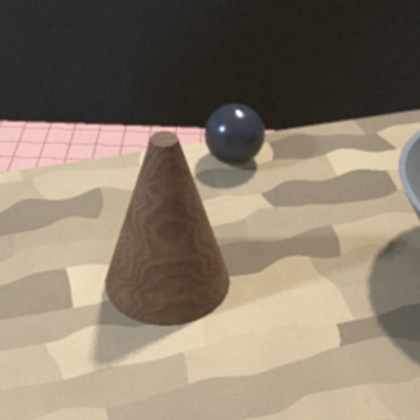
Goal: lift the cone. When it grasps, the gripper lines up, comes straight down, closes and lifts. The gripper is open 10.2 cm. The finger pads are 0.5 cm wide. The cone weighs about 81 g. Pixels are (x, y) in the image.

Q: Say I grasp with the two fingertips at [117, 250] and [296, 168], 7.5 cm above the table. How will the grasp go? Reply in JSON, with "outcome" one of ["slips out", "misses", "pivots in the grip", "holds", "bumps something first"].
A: {"outcome": "misses"}
